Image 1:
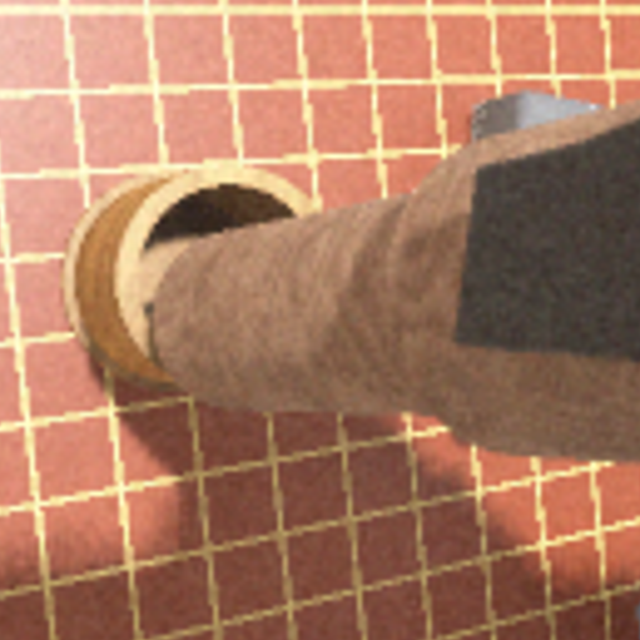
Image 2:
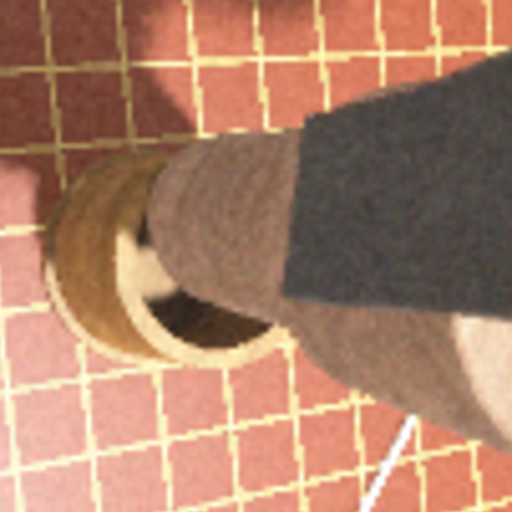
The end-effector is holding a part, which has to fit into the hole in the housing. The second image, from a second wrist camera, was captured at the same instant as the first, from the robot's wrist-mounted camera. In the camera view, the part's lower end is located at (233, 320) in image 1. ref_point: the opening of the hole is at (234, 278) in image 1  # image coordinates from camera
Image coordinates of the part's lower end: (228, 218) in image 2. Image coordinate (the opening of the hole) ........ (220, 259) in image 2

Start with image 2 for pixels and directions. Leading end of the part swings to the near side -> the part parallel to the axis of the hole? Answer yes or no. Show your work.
Leading end at (228, 218)
30 mm back along its center line: (281, 225)
If it were straight, that would be at (304, 215)
The difference has a component of 22.3 px to the near side
At about 5.47 px/mm, that's 22.3 / 5.47 = 4.1 mm
Its rear end leans asin(4.1 / 30) = 8° that way, so its leading end points to the far side
Answer: Yes
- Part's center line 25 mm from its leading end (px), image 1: (302, 314)
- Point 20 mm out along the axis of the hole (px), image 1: (271, 277)
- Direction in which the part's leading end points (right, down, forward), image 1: [-0.63, 0.06, 0.77]
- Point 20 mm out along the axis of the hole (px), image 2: (268, 260)
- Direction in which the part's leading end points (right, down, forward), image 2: [-0.40, -0.06, 0.91]
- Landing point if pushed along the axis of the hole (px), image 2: (223, 218)
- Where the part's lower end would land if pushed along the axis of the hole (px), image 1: (230, 320)
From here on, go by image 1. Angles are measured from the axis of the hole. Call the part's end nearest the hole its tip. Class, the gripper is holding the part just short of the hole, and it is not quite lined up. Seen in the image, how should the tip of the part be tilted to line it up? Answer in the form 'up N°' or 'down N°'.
up 3°
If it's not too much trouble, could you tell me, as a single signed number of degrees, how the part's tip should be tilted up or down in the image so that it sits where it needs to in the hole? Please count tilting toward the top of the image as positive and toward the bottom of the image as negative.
+3°
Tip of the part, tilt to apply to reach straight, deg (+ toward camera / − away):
-8°
